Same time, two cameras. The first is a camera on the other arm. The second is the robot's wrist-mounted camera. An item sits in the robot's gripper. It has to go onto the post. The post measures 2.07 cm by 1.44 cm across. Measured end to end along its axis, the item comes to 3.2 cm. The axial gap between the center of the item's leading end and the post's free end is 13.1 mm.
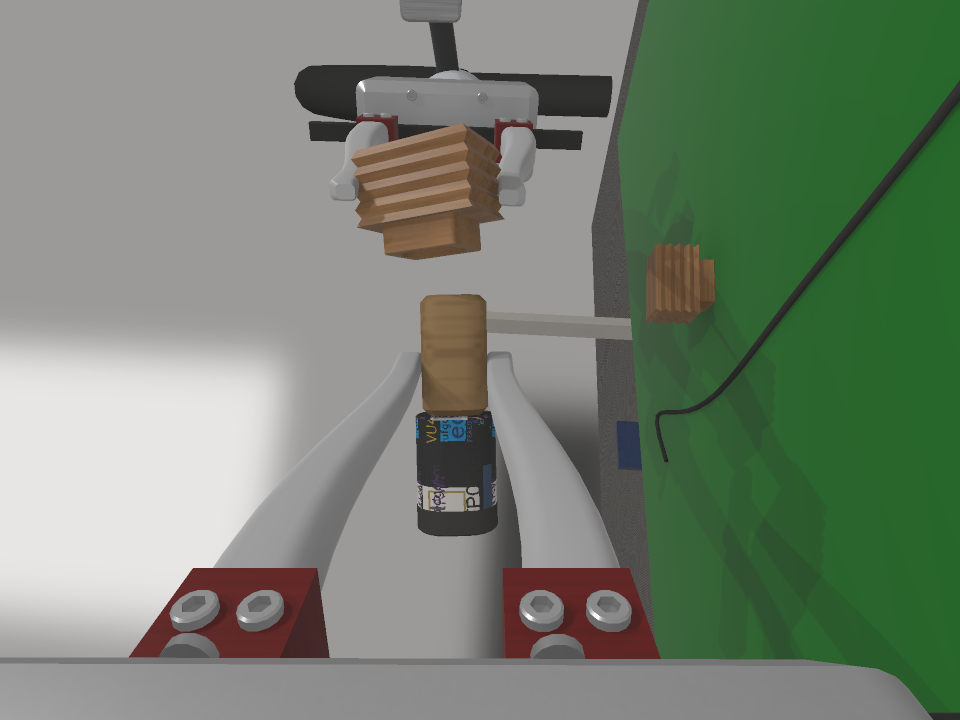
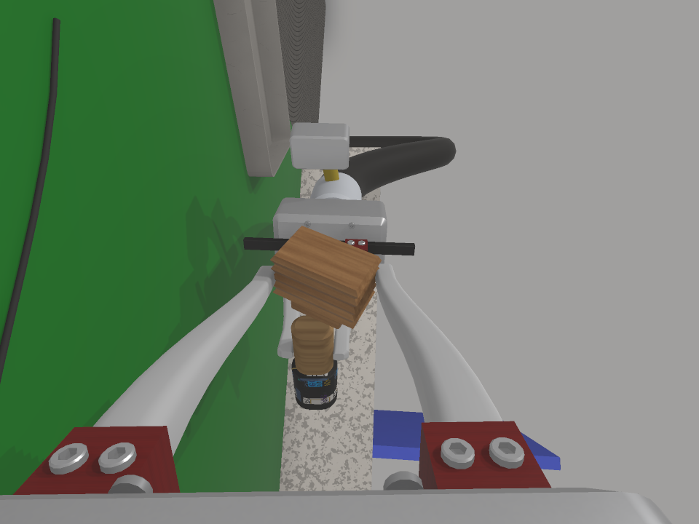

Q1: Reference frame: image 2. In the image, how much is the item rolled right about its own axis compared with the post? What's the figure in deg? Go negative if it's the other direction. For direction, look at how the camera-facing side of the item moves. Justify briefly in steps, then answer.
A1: Across its leading end, its midline runs from [300, 294] to [347, 315]
Matched to the post, that would run from [296, 303] to [350, 305]
So it's rolled about 26° left
So: -26

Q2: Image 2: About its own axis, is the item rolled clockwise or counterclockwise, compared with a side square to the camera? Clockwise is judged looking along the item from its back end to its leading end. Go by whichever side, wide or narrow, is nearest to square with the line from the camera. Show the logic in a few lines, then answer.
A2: Across its leading end, its midline runs from [300, 294] to [347, 315]
Square to the camera, that would run from [296, 303] to [350, 306]
So it's rolled about 26° clockwise
So: Clockwise

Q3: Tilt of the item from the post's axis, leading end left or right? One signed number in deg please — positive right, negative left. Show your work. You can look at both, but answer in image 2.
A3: Leading end at [323, 304]
30 mm back along its center line: [326, 259]
If it were straight, that would be at [322, 258]
The difference has a component of 4.0 px right
At about 2.46 px/mm, that's 4.0 / 2.46 = 1.6 mm
Its back end leans asin(1.6 / 30) = 3° that way, so its leading end points left
So: -3

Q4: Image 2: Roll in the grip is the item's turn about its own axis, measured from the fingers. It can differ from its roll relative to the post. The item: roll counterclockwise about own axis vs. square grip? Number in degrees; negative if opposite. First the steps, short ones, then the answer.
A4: Across its leading end, its midline runs from [300, 294] to [347, 315]
Square in the fingers, that would run from [296, 303] to [350, 305]
So it's rolled about 26° clockwise
So: -26

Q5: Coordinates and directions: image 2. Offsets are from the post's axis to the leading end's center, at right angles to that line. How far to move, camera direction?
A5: 1.7 mm toward the camera.

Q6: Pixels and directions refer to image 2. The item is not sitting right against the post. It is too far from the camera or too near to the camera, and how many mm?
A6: Too far from the camera, by 1.7 mm.

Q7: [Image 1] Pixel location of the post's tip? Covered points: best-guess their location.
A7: [453, 295]

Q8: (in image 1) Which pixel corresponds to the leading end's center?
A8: [433, 252]

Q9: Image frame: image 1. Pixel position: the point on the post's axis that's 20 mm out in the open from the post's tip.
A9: [451, 231]

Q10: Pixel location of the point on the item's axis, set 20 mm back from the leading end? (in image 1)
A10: [428, 187]

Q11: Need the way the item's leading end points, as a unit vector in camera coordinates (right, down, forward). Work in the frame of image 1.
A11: [0.07, 1.00, 0.05]

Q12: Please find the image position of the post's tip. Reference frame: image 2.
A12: [312, 324]

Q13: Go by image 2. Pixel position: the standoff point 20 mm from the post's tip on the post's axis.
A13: [310, 298]

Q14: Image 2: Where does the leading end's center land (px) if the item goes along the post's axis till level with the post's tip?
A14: [324, 321]

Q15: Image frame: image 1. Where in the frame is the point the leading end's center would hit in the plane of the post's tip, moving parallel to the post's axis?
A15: [434, 295]
